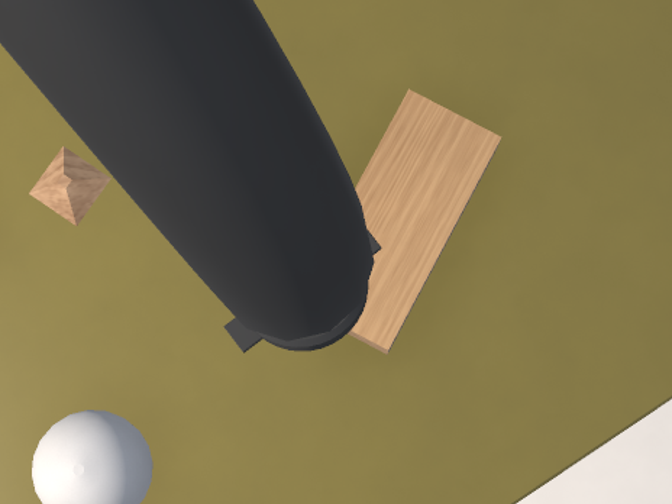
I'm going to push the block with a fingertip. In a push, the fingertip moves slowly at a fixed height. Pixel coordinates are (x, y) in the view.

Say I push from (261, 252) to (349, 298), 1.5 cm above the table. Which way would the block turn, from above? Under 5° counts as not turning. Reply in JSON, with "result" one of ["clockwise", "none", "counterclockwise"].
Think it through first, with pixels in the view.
In the view, it goes mostly right.
The center of mass is at (398, 223).
The push's line passes below the center of mass.
Pushing right, below the center of mass, turns it counterclockwise.
Answer: {"result": "counterclockwise"}
